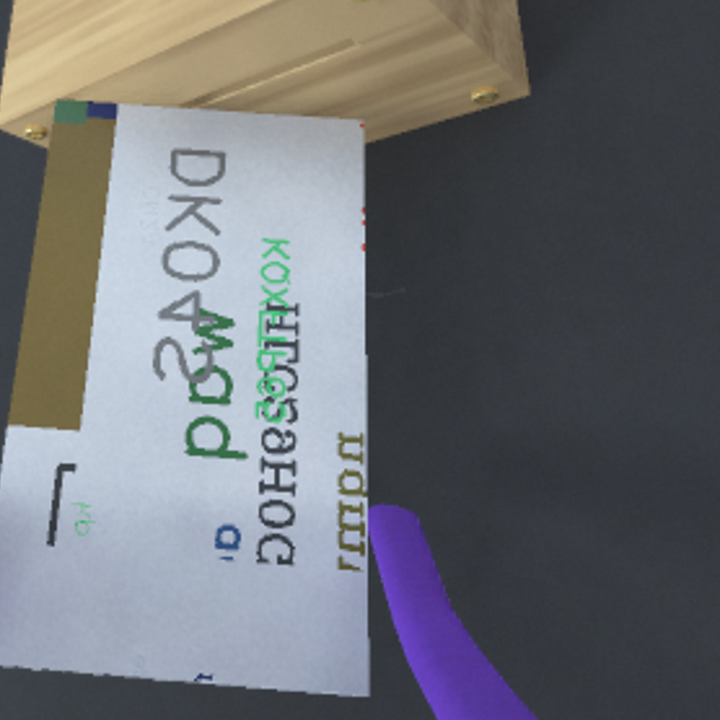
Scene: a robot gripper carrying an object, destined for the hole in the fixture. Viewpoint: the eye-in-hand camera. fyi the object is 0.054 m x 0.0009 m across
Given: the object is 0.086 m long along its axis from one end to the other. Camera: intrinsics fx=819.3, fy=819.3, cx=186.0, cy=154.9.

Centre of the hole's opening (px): (214, 96)
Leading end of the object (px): (209, 110)
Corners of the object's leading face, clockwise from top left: (64, 99), (355, 119), (354, 121), (64, 101)
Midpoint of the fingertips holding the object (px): (181, 508)
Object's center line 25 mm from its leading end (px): (199, 247)
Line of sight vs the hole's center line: 62 degrees
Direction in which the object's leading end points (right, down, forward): [0.07, -0.92, 0.38]
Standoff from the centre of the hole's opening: 1 mm
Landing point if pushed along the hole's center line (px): (209, 104)
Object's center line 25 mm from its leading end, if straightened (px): (205, 246)
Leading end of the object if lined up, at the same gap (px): (214, 102)
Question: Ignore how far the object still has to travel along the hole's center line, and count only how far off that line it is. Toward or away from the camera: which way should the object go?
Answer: Toward the camera
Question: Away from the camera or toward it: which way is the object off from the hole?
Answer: away
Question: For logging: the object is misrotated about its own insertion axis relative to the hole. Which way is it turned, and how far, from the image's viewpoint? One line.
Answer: clockwise 43 degrees
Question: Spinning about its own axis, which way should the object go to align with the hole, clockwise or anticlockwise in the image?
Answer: It should go anticlockwise.
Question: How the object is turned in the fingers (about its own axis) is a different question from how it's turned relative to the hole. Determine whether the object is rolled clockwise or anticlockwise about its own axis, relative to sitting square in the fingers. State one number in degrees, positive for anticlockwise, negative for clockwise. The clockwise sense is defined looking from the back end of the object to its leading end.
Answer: 0
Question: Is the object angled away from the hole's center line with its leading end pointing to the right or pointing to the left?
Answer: Right
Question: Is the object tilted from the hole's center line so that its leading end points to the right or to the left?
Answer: Right
